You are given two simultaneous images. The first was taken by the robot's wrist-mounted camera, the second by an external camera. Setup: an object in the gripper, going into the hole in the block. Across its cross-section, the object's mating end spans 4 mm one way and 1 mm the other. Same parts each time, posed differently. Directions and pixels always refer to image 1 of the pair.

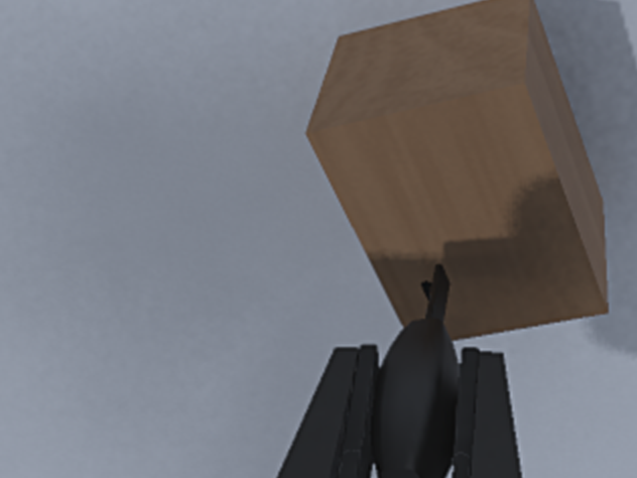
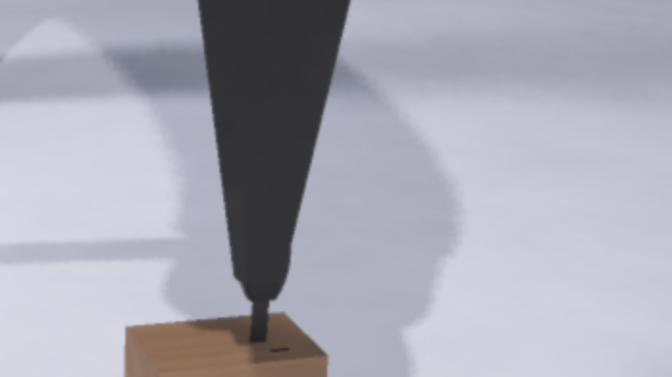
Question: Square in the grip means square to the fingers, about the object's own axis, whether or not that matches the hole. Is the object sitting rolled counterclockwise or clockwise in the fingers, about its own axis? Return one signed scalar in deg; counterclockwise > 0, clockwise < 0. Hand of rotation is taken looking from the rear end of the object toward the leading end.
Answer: 18
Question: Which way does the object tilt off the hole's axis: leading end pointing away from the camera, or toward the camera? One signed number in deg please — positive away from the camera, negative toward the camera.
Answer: -1
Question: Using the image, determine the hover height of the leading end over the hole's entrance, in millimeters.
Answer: 1.1

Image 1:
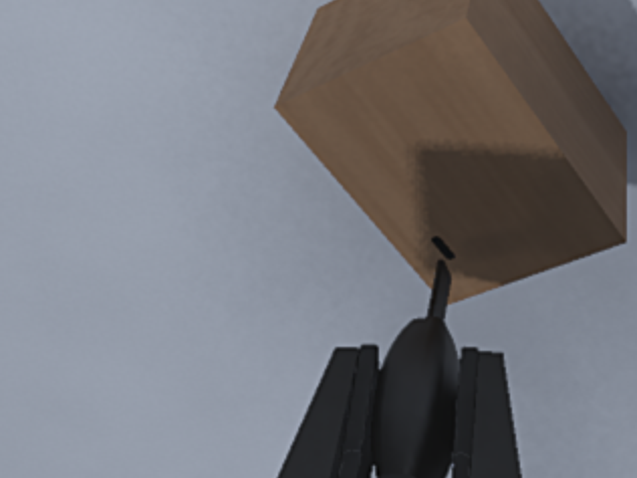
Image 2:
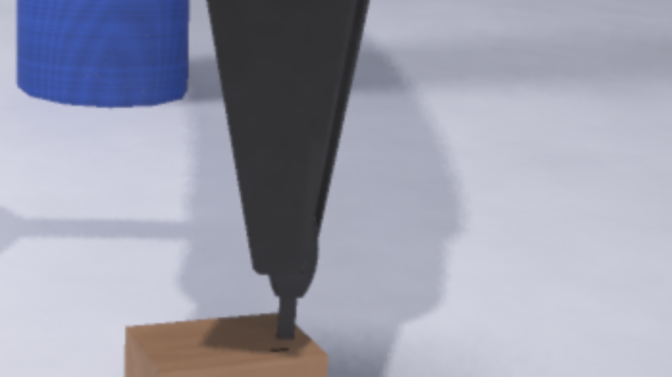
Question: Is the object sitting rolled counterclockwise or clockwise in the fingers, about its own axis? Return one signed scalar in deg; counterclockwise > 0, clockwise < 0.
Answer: 17
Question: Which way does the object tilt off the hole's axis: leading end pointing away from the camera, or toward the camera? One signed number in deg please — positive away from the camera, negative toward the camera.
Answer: -1
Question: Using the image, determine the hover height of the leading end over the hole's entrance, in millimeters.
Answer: 2.6

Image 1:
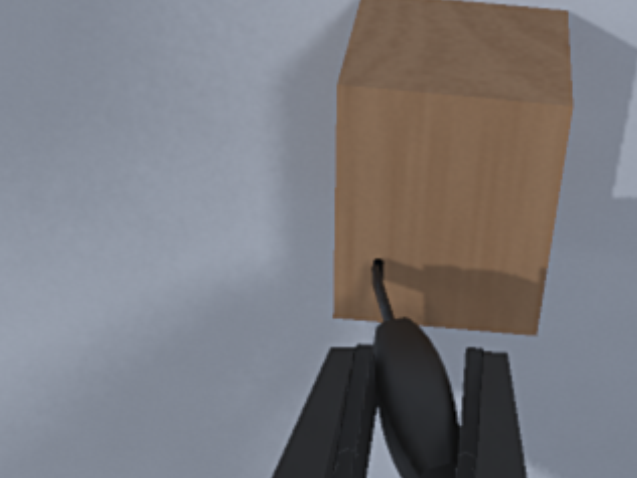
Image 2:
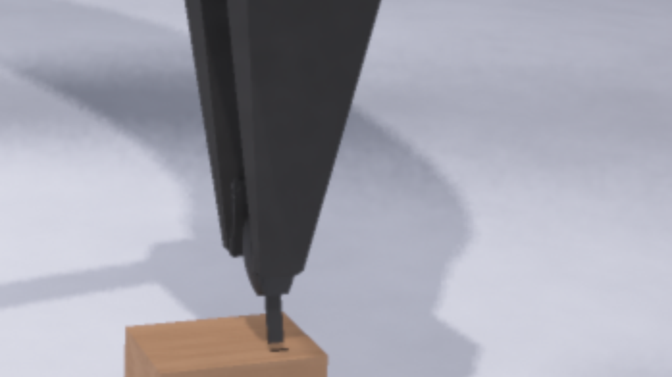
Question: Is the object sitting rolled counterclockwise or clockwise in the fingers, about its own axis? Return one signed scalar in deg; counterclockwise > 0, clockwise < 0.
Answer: 0
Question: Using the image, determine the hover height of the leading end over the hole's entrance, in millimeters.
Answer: 1.9
